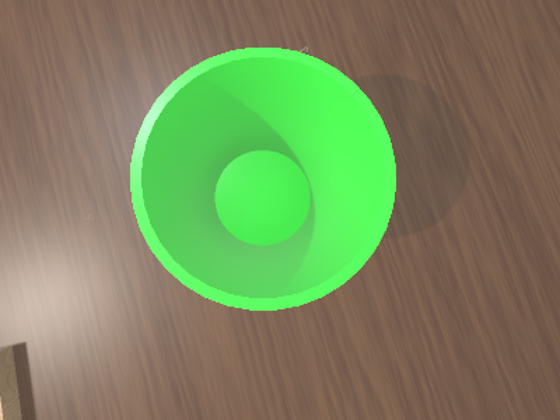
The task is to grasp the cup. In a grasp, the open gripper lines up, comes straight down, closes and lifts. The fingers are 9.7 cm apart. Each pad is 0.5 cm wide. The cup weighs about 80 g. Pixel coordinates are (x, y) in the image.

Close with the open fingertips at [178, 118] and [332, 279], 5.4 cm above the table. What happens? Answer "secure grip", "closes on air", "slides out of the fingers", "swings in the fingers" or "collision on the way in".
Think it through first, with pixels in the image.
Way in: clear.
The fingers overlap it by 4.5 cm from their tips.
Width at the pads: 8.2 cm
Once gripped, the pads press on it about 5° from head-on.
Weight: about 80 g
Center of mass: [263, 189], 0.6 cm horizontally from the middle of where it's gripped
The pads can hold that.
Answer: secure grip
